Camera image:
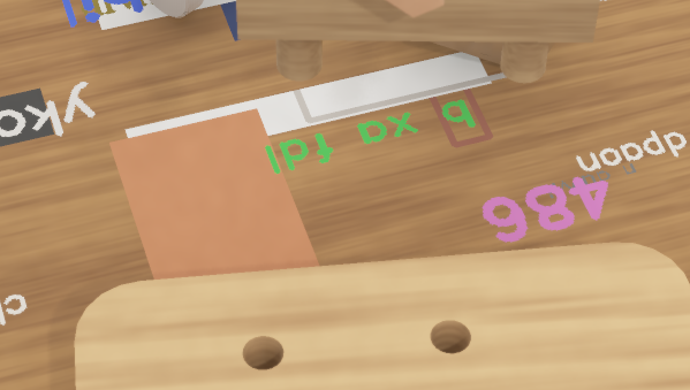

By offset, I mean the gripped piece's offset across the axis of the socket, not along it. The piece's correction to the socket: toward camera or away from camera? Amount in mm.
Toward camera, 3.8 mm.
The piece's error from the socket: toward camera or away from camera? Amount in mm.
Away from camera, 3.8 mm.
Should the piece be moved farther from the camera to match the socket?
No
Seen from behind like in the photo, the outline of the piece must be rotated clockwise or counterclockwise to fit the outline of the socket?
counterclockwise
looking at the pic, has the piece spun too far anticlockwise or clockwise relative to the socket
clockwise
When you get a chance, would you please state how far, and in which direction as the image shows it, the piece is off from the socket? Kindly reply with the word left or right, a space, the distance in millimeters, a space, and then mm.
right 6.6 mm
